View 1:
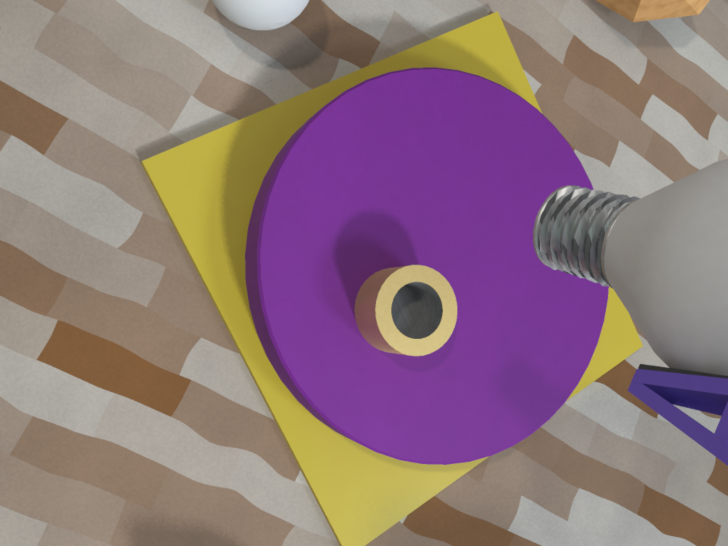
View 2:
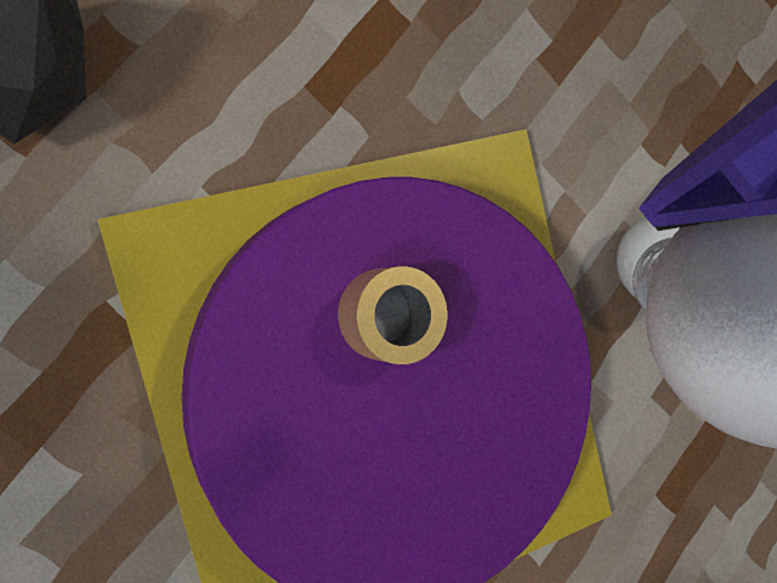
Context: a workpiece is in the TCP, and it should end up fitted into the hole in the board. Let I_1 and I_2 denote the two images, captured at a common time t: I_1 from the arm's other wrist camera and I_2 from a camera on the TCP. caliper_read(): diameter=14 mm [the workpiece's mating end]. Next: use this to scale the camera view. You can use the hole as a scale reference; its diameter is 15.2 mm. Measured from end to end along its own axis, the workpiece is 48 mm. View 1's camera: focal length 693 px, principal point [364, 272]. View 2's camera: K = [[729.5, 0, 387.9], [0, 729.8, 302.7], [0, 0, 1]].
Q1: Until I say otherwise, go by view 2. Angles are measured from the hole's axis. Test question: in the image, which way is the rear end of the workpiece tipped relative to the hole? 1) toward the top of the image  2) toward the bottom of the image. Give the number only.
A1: 2
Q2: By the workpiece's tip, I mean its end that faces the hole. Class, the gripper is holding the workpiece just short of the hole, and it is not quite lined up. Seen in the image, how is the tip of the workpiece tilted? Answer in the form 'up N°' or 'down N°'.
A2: up 9°
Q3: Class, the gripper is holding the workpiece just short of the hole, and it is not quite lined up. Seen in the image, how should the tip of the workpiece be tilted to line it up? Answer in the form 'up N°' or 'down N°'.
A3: down 9°
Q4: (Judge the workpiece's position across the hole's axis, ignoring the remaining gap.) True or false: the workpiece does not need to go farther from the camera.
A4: True
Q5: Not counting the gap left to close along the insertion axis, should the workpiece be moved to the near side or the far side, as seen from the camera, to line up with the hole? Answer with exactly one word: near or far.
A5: near
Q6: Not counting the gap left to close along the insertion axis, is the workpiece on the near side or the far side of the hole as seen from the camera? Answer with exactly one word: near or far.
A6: far
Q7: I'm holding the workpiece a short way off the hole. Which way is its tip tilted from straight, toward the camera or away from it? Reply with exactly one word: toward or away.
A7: away
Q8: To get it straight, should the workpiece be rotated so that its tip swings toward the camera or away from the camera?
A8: Toward the camera
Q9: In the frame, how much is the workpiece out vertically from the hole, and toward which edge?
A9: 7.6 mm, toward the top edge
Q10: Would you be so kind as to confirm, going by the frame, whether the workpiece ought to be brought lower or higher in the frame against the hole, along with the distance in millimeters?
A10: Lower, 7.6 mm
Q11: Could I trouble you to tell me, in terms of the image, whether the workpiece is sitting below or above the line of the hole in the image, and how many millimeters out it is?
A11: Above, 7.6 mm
